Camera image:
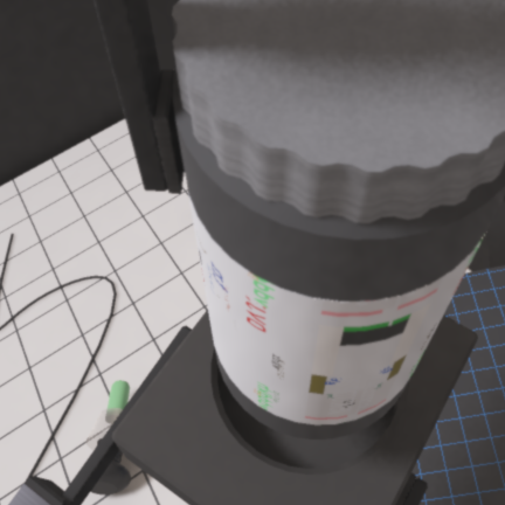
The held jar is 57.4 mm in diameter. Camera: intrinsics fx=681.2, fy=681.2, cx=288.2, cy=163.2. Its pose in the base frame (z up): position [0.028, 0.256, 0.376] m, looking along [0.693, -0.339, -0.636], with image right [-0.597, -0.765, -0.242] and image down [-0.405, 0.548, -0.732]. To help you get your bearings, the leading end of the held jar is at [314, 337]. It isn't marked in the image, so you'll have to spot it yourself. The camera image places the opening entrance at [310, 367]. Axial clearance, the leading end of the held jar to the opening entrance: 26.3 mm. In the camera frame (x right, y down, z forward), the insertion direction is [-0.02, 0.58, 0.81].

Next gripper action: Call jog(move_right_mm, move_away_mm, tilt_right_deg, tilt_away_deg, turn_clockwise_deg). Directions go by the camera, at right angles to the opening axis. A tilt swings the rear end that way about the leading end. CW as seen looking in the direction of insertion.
jog(0.0, 0.3, 0, 0, 0)

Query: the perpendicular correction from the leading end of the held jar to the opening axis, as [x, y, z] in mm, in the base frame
[0.2, -0.2, 0.1]

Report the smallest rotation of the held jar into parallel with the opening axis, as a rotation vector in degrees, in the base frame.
[0, 0, 0]
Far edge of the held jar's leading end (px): [326, 257]
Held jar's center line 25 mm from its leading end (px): [320, 301]
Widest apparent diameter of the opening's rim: 187 px
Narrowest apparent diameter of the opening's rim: 181 px
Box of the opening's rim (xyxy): [217, 283, 402, 466]
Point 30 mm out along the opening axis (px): [315, 332]
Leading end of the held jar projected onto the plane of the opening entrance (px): [310, 368]
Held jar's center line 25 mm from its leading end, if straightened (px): [319, 301]
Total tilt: 0°
